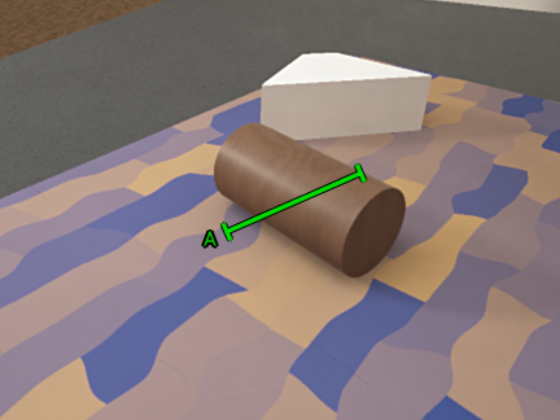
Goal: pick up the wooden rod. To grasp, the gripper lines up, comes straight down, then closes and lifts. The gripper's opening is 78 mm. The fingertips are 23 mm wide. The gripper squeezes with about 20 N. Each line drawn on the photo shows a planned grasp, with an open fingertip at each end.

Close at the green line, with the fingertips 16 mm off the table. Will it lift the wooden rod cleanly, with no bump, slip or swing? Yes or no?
Yes
